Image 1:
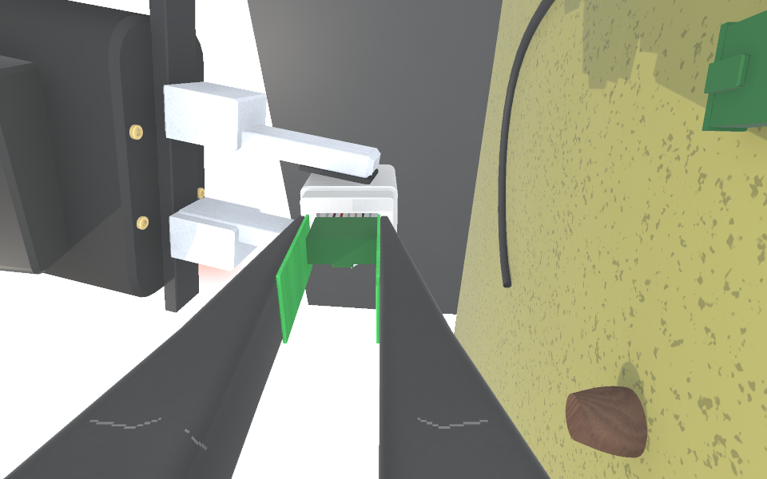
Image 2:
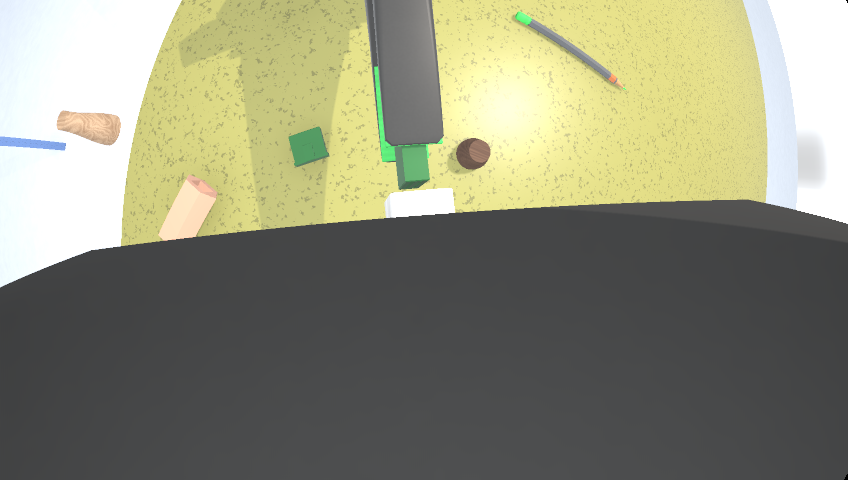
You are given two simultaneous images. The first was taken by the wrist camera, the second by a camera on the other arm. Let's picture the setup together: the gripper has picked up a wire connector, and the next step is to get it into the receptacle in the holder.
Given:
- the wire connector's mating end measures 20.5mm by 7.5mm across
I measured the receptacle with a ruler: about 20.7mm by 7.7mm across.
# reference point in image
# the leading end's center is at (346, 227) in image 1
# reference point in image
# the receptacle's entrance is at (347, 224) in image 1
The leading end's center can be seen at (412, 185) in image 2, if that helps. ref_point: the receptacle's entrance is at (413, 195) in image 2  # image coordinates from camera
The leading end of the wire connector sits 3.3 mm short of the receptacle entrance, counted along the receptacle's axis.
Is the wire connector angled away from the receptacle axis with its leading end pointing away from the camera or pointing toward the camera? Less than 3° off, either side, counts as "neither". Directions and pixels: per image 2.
neither
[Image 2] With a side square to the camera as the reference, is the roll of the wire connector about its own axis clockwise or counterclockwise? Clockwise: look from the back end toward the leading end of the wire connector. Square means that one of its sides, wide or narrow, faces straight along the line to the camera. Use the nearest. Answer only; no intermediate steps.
counterclockwise
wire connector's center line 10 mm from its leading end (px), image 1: (344, 239)
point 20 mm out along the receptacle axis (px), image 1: (342, 248)
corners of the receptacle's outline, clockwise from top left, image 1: (316, 213), (378, 213), (378, 234), (317, 234)
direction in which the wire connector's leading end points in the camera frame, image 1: [0.00, -0.39, 0.92]
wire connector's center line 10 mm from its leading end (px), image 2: (409, 156)
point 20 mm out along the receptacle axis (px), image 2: (407, 137)
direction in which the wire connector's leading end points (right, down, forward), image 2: [0.10, 0.99, 0.06]
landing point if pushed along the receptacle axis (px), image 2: (413, 195)
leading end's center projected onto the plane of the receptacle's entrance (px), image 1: (347, 224)
